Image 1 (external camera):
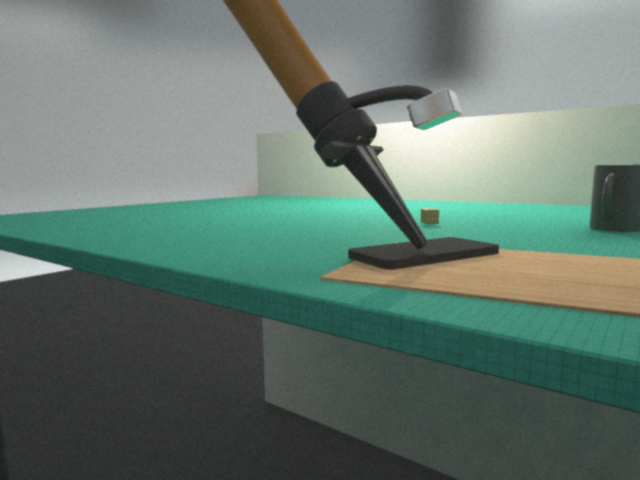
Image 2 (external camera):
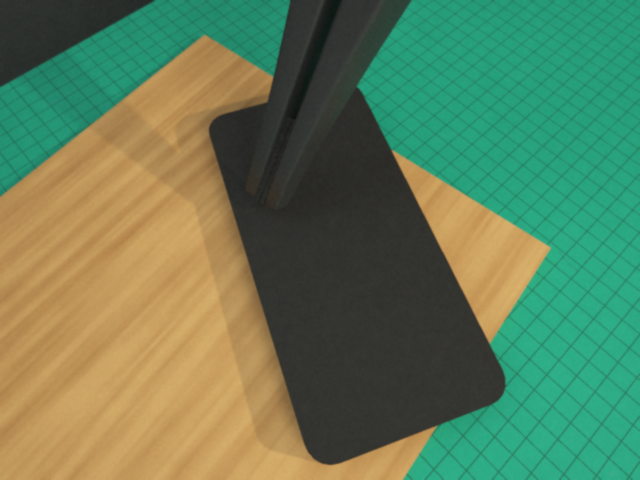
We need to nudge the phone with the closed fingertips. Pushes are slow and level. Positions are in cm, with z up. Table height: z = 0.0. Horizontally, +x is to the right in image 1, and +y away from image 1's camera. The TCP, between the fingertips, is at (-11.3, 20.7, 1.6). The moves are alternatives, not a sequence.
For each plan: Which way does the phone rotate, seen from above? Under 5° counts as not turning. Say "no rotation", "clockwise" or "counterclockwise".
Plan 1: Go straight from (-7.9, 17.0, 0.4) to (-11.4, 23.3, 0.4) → clockwise
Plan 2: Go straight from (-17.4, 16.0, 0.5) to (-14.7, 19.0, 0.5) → no rotation
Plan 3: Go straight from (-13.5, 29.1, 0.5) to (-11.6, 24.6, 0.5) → counterclockwise
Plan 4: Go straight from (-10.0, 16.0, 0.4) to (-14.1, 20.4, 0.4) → clockwise
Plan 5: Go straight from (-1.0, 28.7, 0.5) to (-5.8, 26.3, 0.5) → no rotation
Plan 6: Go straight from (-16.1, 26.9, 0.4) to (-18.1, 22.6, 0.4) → counterclockwise
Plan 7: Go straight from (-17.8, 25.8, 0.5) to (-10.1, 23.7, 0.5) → counterclockwise
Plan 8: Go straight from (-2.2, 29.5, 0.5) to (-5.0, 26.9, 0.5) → no rotation
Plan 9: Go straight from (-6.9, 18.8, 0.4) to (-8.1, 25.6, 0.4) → counterclockwise
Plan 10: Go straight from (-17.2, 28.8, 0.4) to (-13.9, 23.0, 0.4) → counterclockwise
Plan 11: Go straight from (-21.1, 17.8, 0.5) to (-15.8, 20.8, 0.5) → no rotation
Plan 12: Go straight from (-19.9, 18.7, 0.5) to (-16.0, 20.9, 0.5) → no rotation
